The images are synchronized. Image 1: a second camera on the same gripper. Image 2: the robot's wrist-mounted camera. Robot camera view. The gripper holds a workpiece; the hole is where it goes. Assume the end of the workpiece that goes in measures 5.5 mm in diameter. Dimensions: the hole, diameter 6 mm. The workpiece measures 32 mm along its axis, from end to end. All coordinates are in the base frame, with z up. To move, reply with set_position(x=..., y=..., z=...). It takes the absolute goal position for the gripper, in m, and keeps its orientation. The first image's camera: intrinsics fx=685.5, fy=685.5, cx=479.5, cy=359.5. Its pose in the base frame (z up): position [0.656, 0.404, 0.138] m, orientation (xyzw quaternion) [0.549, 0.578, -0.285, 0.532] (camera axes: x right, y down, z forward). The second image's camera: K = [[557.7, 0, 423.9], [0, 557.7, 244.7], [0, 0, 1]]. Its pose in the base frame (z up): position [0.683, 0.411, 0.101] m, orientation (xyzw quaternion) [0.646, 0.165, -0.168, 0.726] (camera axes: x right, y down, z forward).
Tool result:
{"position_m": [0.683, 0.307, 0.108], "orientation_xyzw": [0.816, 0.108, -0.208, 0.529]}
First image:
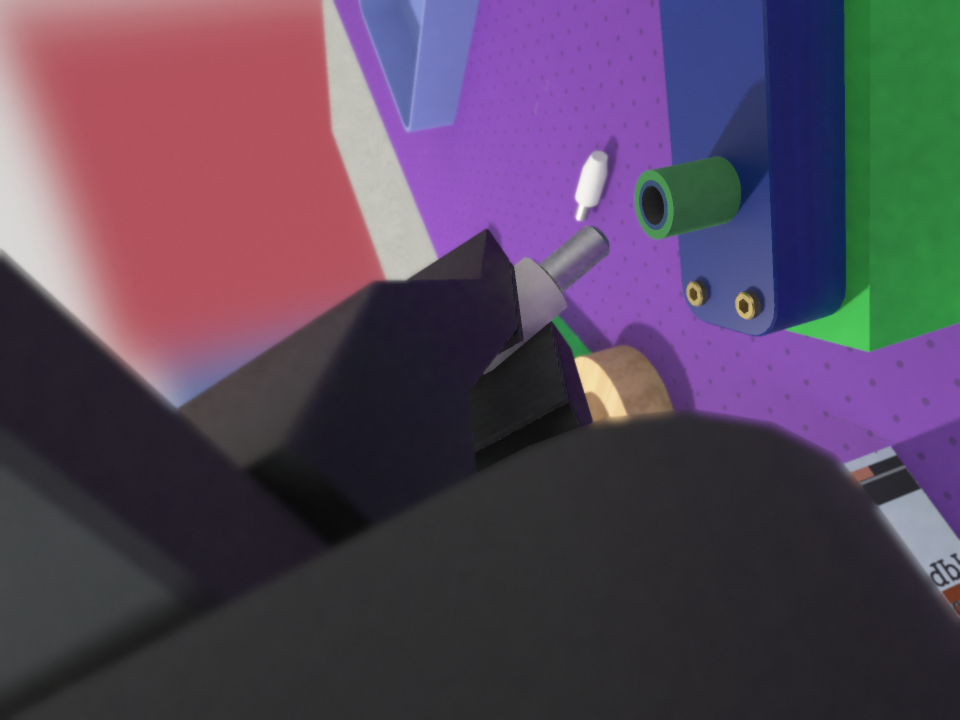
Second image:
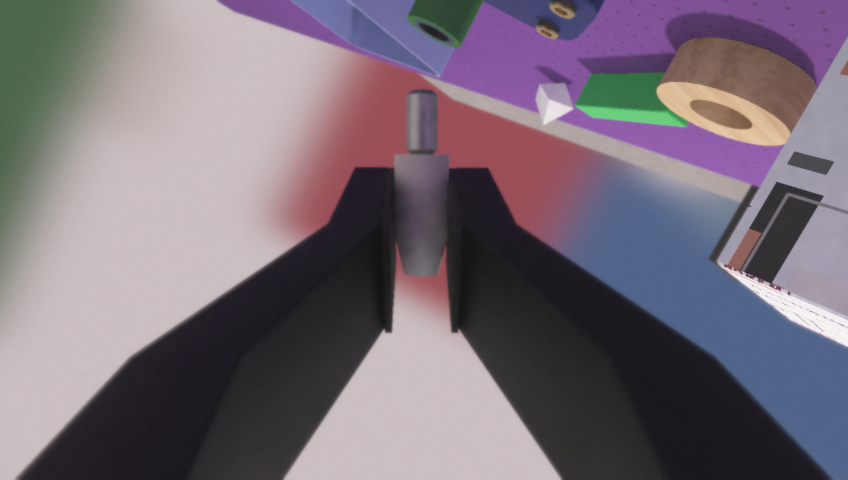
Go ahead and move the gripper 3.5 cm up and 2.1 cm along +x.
set_position(x=0.704, y=0.307, z=0.143)
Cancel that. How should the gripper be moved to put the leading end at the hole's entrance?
set_position(x=0.680, y=0.306, z=0.098)
